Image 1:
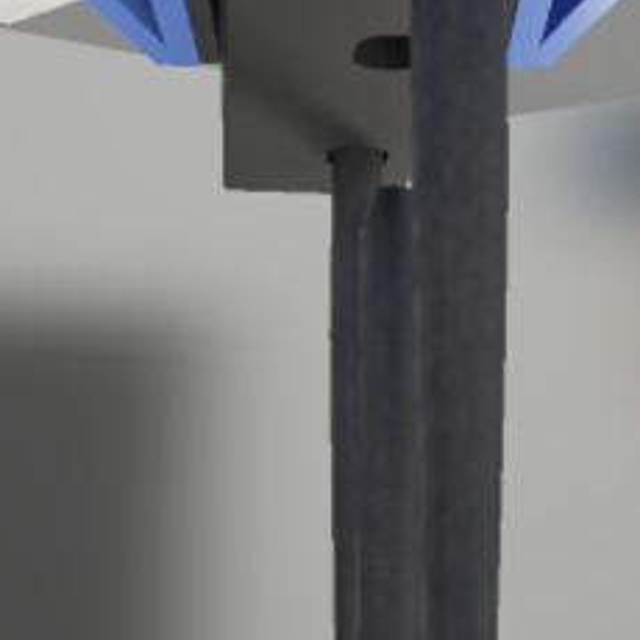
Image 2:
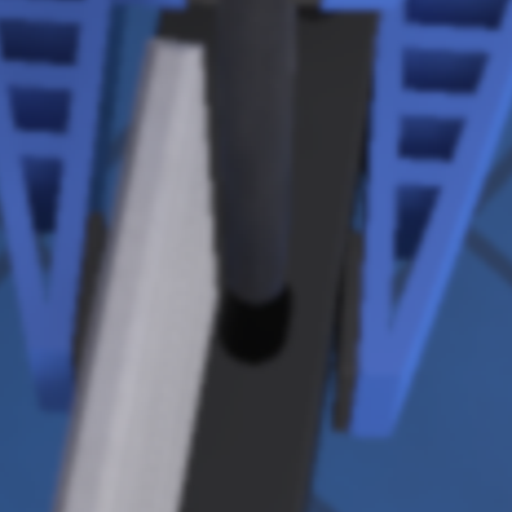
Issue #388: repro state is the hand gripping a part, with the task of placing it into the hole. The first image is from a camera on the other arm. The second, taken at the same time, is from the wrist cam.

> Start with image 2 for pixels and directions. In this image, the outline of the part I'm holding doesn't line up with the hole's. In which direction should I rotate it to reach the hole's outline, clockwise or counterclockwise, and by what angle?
Clockwise, 8.5°.
